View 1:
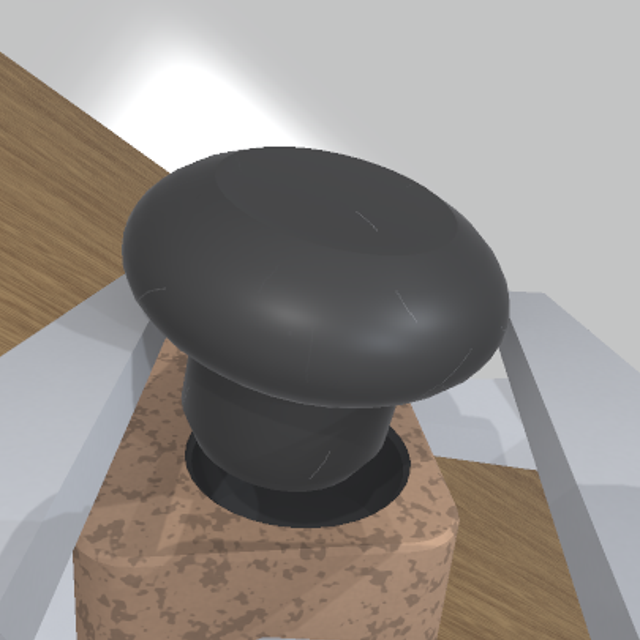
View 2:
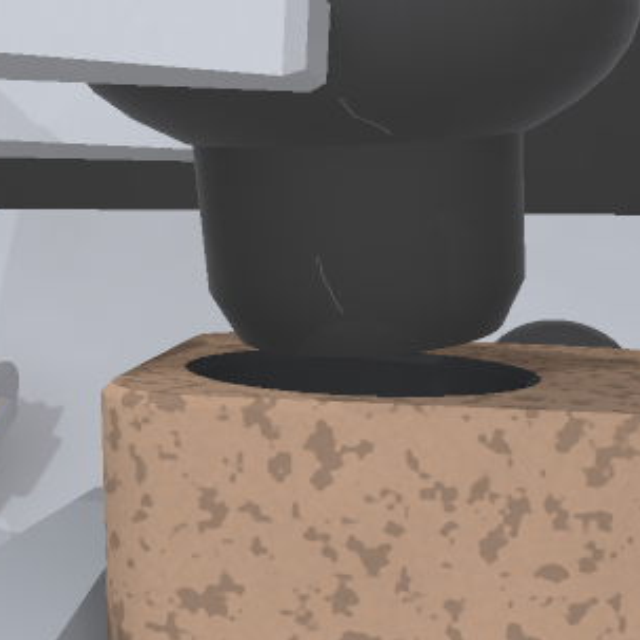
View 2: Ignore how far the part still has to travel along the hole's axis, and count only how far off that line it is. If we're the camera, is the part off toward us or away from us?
away from us
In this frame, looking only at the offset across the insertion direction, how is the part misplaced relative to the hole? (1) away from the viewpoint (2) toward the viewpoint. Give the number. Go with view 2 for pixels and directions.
1
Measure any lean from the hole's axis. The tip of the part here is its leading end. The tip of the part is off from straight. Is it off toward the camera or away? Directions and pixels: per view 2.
away
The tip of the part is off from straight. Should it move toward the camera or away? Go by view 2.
toward
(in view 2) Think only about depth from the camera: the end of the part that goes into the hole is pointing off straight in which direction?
Away from the camera
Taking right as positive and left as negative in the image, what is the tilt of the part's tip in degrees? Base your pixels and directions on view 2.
5°
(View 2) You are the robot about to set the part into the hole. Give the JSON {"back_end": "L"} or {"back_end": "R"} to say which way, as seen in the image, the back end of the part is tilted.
{"back_end": "L"}
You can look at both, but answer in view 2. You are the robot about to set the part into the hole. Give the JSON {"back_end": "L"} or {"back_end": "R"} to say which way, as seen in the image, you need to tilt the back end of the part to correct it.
{"back_end": "R"}
